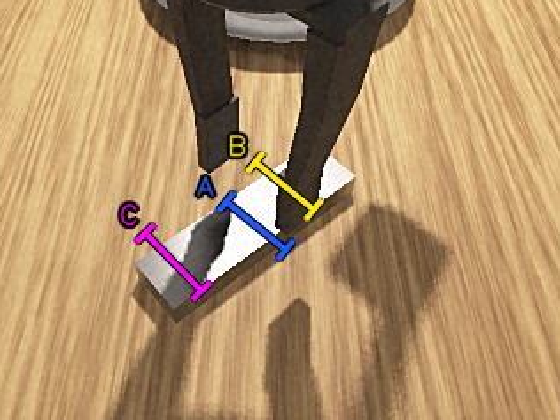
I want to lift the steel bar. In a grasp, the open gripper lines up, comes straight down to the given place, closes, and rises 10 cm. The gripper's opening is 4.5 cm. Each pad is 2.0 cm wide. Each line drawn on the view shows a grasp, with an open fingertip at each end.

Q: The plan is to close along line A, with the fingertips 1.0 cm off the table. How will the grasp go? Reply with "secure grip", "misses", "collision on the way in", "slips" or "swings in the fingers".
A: secure grip
